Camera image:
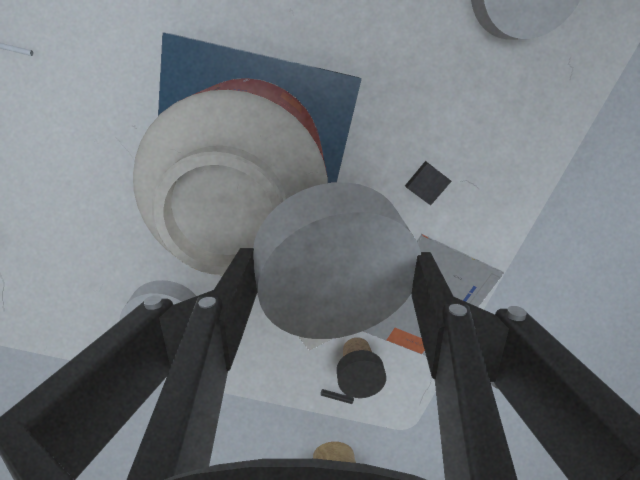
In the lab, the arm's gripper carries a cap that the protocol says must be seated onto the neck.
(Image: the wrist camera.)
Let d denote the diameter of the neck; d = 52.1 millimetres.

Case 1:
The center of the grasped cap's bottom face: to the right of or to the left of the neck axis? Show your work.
Leading end at x=329, y=249, neck at x=219, y=218
Gap along the axis ≈ 12.6 mm
Pushed straight on, it lands at x=327, y=235
Its miss has a component of 109.3 px right
Scale that way ≈ 2.54 px/mm
Offset = 109.3 / 2.54 = 43.0 mm
Answer: Right
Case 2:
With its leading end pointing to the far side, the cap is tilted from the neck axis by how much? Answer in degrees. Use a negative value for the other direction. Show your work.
Leading end at x=329, y=249
10 mm back along its center line: x=335, y=266
If it were straight, that would be at x=331, y=261
The difference has a component of 4.5 px to the far side
At about 2.52 px/mm, that's 4.5 / 2.52 = 1.8 mm
Its rear end leans asin(1.8 / 10) = 10° that way, so its leading end points to the near side
Answer: -10
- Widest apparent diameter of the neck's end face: 132 px
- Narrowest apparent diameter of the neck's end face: 116 px
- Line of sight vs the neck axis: 24°
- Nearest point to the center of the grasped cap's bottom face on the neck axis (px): x=213, y=231
